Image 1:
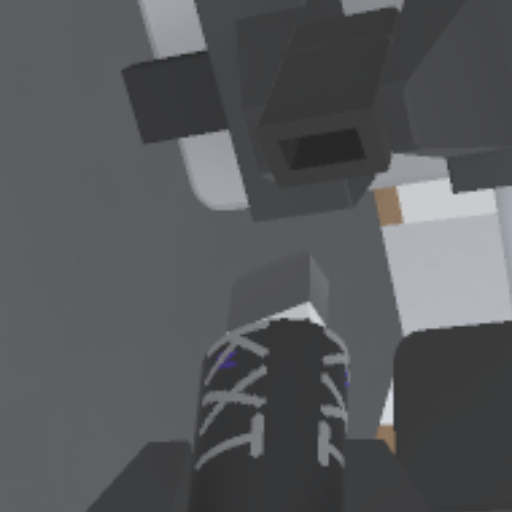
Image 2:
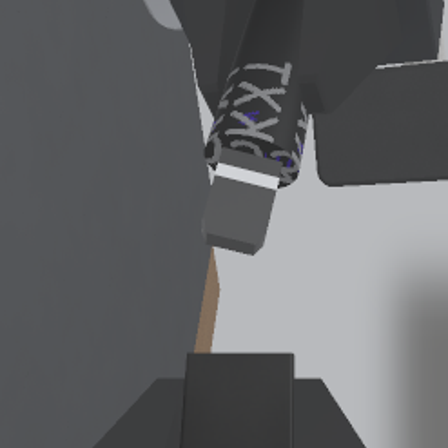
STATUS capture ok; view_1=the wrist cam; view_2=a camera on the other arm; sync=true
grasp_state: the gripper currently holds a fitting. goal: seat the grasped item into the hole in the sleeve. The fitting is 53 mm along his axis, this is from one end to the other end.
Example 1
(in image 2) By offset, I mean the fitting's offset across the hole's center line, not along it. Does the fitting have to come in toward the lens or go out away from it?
out
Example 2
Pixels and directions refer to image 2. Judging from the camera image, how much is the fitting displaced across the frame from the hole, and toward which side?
2.5 mm toward the left
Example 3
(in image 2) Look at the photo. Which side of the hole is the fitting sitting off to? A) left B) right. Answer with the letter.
A
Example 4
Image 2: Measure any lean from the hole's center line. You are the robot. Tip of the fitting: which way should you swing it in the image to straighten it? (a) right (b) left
a
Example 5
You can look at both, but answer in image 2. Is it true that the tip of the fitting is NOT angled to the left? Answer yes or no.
no
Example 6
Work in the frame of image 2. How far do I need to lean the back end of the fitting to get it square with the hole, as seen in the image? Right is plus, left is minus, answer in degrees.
-10°
